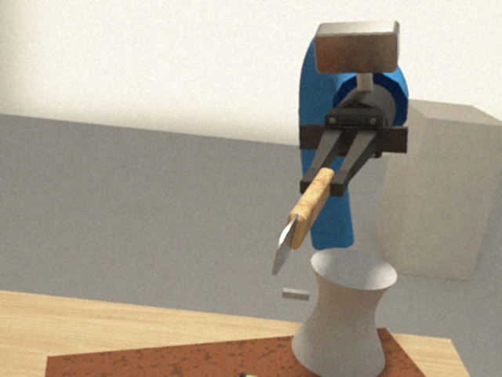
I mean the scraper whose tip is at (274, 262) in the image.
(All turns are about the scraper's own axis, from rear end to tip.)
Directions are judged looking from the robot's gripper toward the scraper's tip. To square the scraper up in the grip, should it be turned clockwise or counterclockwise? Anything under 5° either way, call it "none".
Clockwise
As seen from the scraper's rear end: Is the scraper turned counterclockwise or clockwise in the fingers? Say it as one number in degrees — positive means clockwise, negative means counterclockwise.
-13
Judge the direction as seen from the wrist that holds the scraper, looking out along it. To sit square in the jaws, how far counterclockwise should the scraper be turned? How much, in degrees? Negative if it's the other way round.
-13
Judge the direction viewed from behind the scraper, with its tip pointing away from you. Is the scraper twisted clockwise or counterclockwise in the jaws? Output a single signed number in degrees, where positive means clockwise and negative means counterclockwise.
-13
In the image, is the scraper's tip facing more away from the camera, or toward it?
Toward
